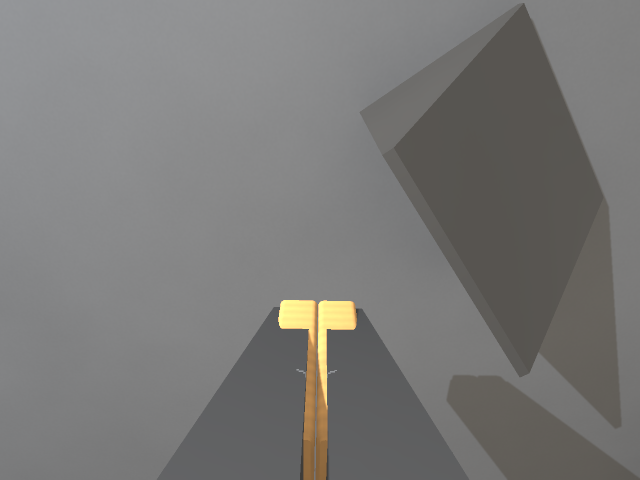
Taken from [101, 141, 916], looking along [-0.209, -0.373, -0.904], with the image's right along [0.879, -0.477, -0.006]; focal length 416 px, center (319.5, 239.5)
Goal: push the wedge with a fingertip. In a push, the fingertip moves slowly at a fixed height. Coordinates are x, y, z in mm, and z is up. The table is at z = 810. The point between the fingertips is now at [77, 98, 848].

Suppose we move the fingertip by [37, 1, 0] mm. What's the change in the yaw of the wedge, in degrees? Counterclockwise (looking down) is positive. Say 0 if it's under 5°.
0

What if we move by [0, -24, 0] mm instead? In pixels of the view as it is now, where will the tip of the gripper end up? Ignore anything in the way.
[369, 400]

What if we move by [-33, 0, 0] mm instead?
[182, 381]

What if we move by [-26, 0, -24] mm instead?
[232, 303]
